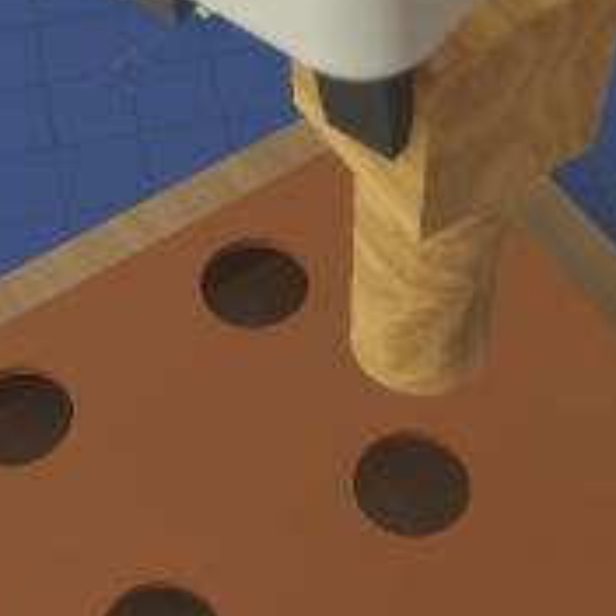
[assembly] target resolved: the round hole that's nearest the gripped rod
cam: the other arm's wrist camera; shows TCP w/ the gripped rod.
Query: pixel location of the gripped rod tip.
(420, 335)

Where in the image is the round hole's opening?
(412, 482)

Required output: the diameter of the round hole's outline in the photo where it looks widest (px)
119 px

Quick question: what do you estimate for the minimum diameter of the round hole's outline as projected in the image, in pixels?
106 px

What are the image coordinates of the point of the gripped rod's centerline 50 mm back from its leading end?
(438, 161)

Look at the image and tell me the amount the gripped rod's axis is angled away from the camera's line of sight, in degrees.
33°

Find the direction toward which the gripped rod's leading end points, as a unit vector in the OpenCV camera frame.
[0.01, 0.55, 0.83]

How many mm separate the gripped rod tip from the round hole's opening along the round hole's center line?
64.8 mm

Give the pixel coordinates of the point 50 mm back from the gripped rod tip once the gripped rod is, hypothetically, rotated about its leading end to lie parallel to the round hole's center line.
(432, 164)

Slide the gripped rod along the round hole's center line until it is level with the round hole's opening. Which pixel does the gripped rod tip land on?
(408, 494)

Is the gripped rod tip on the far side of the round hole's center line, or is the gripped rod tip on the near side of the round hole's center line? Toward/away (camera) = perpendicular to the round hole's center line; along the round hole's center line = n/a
near side

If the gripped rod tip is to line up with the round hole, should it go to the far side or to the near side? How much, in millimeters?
far side, 2.8 mm

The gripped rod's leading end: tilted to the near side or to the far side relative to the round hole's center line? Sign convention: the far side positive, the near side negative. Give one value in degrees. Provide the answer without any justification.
-1
